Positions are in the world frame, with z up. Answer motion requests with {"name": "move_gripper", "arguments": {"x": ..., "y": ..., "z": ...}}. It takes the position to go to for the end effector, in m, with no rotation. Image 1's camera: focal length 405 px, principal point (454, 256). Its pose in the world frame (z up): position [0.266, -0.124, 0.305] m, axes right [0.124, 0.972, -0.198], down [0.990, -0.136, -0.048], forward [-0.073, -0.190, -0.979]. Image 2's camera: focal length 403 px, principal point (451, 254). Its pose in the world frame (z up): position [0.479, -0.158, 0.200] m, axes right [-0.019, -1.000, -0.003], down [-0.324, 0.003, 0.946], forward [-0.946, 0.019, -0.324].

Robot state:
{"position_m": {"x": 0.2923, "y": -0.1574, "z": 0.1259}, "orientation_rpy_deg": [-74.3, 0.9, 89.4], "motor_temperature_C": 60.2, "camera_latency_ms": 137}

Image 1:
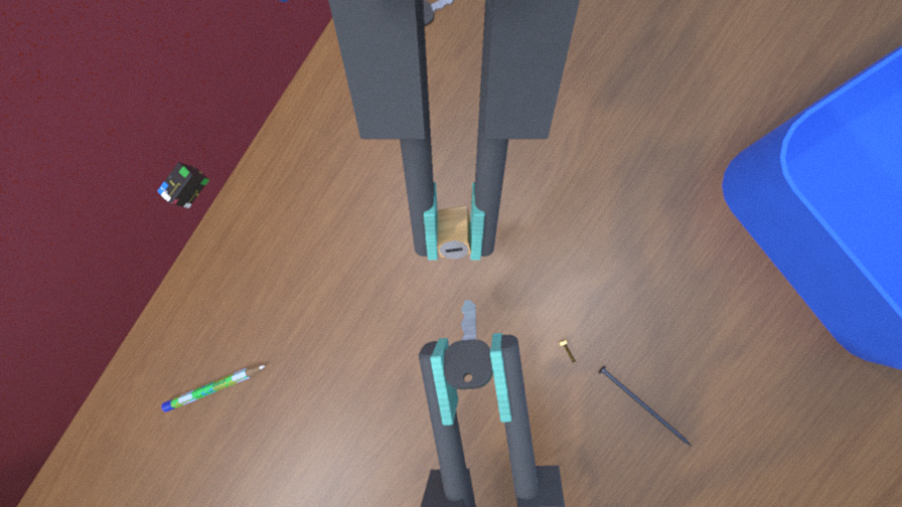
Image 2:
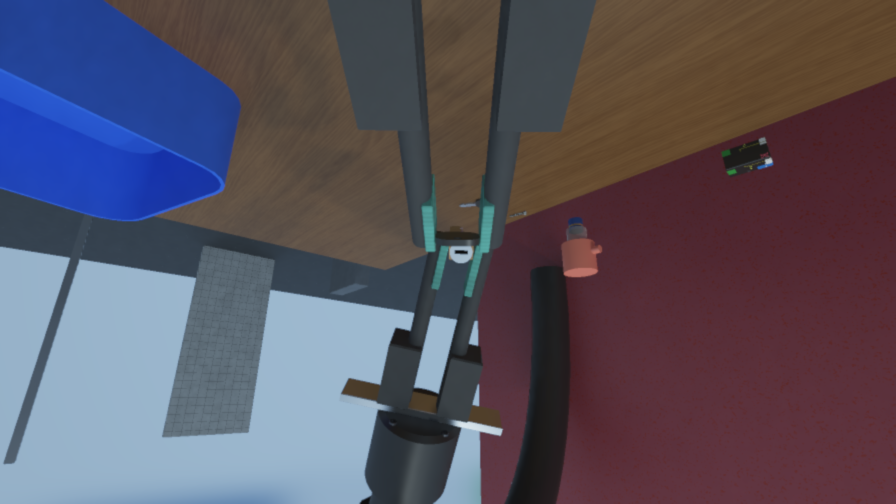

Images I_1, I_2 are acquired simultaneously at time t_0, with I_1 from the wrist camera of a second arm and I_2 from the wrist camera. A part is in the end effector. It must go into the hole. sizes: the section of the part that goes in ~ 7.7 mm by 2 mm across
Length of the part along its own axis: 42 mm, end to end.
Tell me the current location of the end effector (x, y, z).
{"x": 0.2923, "y": -0.1574, "z": 0.1259}

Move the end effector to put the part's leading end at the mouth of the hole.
{"name": "move_gripper", "arguments": {"x": 0.2676, "y": -0.1597, "z": 0.1317}}

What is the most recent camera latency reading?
137 ms
